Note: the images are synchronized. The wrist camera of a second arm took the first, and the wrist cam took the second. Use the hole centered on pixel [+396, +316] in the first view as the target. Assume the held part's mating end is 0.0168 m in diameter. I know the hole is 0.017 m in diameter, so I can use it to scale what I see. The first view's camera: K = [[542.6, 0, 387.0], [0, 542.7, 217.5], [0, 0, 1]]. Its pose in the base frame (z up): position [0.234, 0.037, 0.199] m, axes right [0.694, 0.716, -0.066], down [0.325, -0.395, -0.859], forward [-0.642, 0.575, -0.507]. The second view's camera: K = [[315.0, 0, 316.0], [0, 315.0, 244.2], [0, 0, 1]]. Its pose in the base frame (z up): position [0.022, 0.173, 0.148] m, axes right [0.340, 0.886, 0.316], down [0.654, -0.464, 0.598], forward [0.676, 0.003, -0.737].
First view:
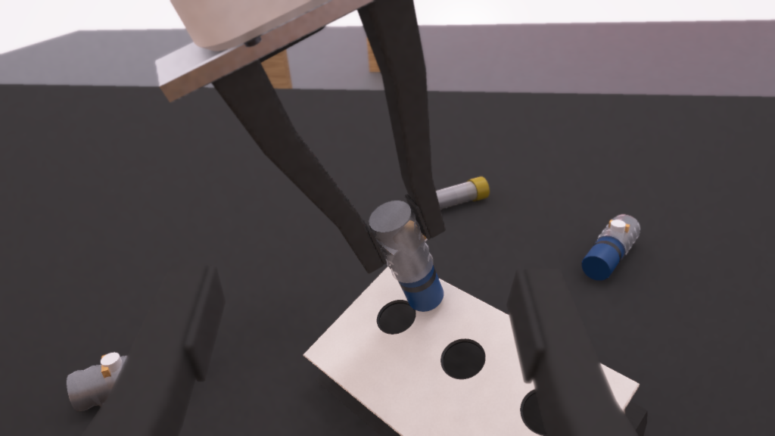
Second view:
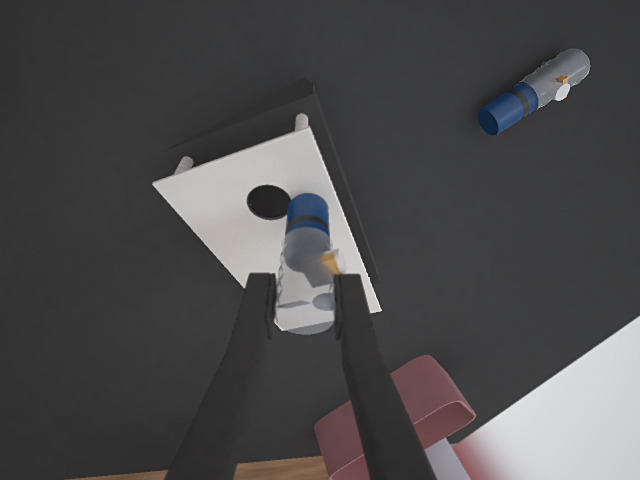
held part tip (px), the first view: (426, 297)
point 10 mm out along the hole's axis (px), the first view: (389, 303)
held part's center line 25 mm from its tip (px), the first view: (410, 261)
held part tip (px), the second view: (308, 208)
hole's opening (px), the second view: (269, 203)
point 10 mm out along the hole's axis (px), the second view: (267, 219)
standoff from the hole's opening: 2.1 mm
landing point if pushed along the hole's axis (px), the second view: (308, 205)
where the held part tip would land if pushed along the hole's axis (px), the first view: (427, 299)

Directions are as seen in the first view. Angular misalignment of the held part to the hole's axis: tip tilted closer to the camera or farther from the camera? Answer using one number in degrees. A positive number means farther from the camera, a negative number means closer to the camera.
-2

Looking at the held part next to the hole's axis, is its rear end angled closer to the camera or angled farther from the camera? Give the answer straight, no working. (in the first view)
farther

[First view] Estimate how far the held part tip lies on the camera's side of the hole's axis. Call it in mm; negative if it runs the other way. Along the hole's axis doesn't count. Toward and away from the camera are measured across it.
-1.1

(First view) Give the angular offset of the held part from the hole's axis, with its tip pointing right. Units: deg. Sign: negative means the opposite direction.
1

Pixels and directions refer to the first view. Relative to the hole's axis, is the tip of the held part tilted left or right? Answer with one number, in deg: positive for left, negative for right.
-1

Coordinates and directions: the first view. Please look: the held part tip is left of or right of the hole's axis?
right

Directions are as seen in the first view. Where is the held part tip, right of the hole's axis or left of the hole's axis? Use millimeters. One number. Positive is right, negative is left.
16.2

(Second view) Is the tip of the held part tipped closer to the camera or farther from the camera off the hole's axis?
farther

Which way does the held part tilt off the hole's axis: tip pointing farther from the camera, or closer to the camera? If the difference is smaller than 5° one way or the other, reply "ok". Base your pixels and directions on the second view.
ok

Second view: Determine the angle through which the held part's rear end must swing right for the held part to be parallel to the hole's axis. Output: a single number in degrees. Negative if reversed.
1
